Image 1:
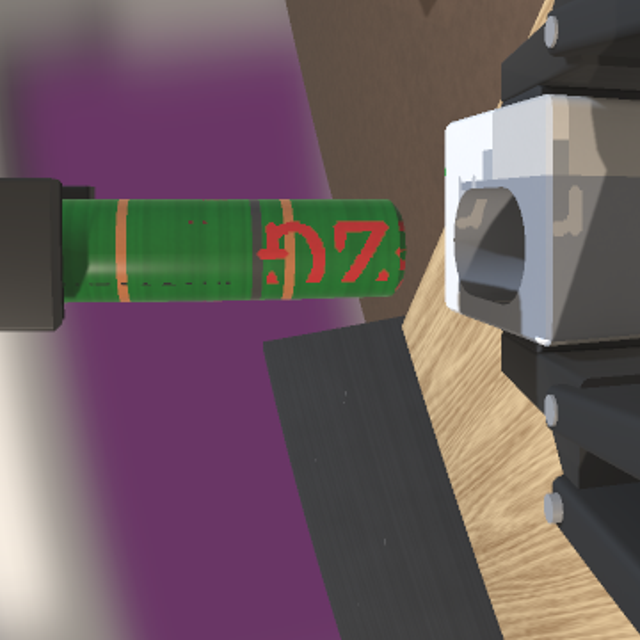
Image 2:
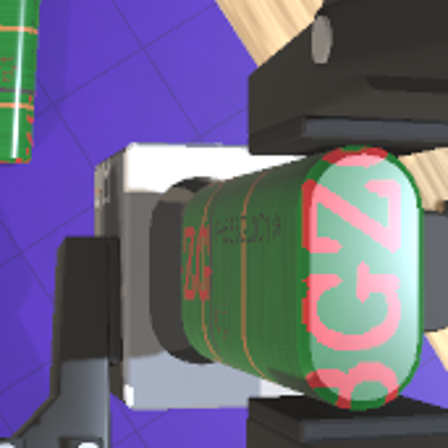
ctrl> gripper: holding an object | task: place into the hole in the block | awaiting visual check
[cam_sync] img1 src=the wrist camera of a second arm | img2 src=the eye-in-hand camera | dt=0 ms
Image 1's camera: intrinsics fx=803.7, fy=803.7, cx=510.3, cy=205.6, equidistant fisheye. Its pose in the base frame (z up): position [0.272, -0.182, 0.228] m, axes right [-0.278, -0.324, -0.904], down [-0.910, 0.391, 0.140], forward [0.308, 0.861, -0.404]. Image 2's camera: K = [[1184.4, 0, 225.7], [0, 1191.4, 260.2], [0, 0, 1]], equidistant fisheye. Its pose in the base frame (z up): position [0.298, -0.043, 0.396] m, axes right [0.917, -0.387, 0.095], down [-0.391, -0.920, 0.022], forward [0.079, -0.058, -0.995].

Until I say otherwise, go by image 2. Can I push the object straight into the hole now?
Yes. It's lined up and straight, so slide it straight in.
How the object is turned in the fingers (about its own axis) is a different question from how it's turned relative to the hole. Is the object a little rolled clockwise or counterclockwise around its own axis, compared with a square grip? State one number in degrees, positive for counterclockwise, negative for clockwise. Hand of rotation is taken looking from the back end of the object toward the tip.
0
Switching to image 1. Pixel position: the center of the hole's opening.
(485,244)
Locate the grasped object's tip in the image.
(383,245)
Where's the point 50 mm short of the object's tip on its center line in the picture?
(86,248)
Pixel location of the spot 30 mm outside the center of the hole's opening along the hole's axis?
(317,246)
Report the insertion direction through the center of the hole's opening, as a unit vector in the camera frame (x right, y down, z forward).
[0.92, 0.00, 0.39]
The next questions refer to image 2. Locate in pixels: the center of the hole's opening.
(202,270)
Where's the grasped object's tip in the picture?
(225,271)
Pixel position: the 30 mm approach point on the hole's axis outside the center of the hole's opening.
(242,272)
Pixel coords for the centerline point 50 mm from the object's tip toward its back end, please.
(314,275)
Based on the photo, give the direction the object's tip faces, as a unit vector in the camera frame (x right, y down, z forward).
[-0.23, 0.00, 0.97]
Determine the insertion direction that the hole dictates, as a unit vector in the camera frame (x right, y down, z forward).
[-0.23, 0.00, 0.97]
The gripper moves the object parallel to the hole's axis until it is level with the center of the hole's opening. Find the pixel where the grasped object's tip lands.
(202,270)
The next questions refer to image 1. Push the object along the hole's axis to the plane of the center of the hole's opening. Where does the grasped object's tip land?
(485,244)
